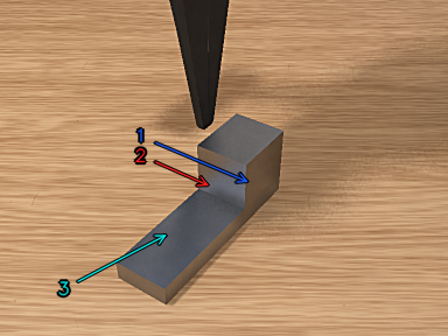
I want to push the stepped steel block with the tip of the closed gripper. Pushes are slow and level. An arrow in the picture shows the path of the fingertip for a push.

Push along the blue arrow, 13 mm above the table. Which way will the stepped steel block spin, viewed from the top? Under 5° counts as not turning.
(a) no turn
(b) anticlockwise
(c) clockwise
c
